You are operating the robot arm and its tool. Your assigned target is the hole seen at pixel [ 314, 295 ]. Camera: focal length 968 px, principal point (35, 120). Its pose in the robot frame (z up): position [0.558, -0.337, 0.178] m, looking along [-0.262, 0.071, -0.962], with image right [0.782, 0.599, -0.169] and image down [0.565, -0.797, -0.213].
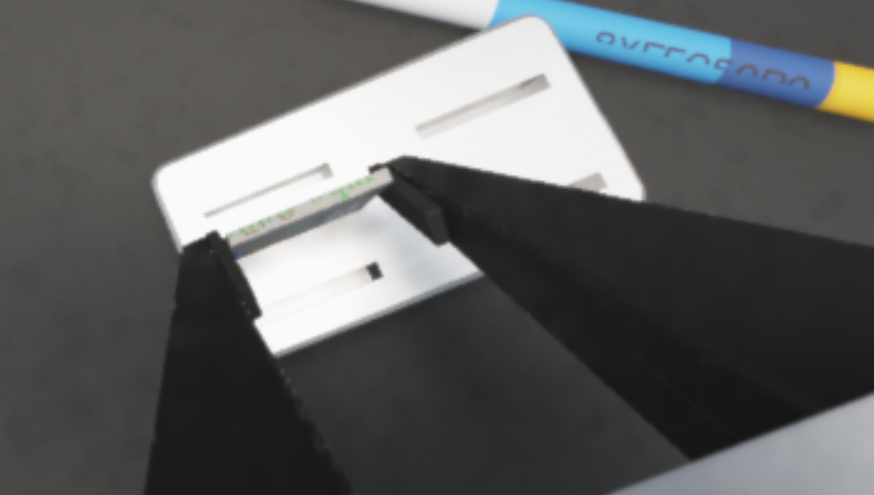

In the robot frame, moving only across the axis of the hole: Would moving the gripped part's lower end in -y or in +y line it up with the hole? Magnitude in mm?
-y, 5.3 mm

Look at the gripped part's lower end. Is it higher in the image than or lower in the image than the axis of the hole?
higher

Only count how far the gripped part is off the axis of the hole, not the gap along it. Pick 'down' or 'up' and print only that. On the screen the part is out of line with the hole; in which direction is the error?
up

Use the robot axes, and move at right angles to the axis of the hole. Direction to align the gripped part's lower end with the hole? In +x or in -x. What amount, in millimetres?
+x, 9.9 mm

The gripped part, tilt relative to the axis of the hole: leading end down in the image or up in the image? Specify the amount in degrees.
0°

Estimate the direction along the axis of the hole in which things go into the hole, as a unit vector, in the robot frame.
[0.00, 0.00, -1.00]

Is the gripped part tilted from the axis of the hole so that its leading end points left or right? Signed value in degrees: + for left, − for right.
-1

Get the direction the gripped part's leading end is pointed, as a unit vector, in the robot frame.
[0.01, 0.00, -1.00]
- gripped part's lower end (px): (291, 231)
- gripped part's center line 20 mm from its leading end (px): (301, 217)
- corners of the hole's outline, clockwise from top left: (246, 313), (376, 260), (384, 277), (253, 329)
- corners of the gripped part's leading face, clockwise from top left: (223, 252), (354, 198), (360, 210), (228, 264)
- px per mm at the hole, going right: 5.7
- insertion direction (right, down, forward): [0.17, 0.21, 0.96]
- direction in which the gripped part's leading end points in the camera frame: [0.18, 0.22, 0.96]
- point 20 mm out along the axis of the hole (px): (328, 290)
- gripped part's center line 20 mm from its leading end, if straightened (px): (302, 218)
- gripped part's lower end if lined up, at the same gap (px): (322, 292)
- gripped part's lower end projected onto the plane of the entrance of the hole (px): (285, 238)
